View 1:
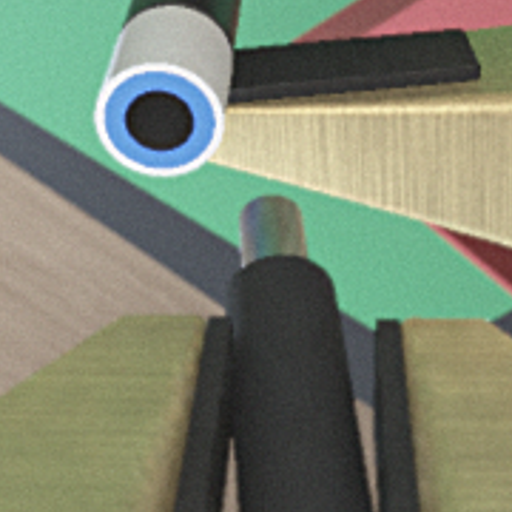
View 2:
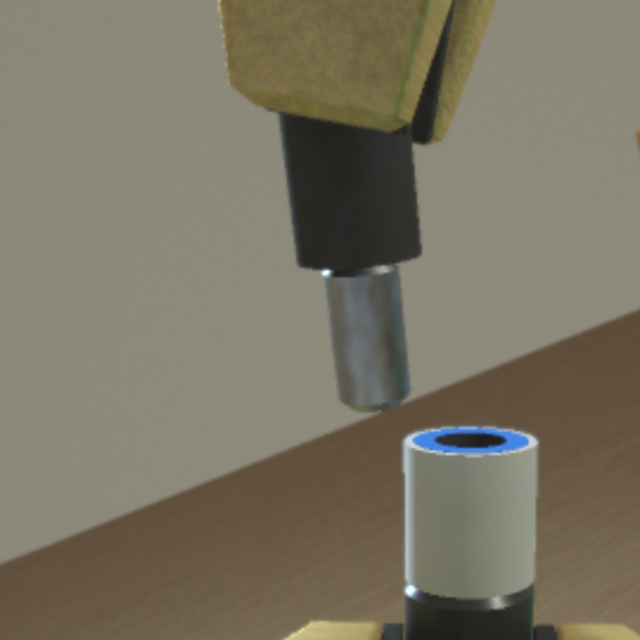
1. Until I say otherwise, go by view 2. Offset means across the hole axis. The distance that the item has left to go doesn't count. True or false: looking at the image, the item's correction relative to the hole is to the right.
True

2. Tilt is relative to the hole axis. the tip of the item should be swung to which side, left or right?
left

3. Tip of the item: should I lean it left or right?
Left.

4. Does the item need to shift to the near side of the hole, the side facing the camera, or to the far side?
far

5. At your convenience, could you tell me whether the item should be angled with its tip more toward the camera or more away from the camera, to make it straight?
Toward

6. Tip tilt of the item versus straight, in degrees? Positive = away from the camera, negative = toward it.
+6.0°
